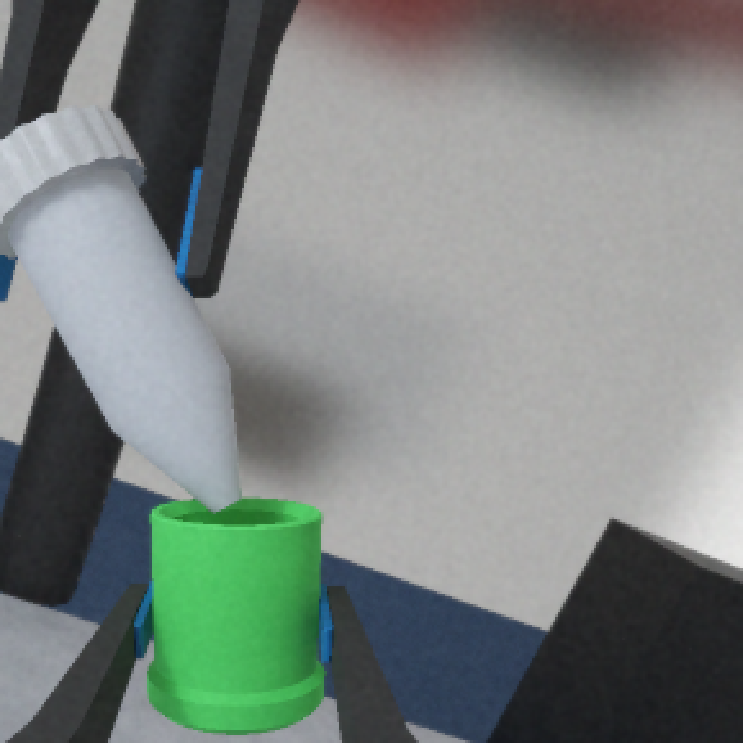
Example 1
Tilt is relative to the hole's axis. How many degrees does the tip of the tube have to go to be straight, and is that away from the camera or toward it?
8°, away from the camera

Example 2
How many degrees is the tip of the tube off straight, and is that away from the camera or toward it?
8°, toward the camera

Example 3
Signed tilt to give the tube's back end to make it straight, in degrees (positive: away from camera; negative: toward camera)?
-8°

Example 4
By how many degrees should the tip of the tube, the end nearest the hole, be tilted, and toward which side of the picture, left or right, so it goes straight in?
28° to the left

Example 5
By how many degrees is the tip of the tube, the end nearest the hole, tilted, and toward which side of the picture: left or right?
28° to the right

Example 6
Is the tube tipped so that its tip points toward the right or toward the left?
Its tip points toward the right.

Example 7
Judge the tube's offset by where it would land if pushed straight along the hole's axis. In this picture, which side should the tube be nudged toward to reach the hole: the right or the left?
It should be nudged toward the right.

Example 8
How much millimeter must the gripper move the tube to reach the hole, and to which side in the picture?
1.7 mm to the right

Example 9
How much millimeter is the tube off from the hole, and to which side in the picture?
1.7 mm to the left
